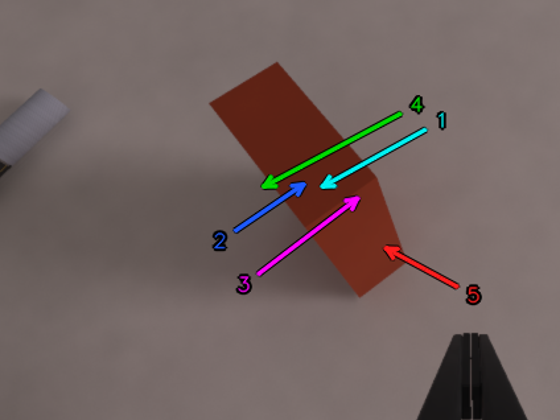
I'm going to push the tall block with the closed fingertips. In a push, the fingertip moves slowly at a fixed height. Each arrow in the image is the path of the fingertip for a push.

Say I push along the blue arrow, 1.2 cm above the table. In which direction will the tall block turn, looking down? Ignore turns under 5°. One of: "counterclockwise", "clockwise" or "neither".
clockwise
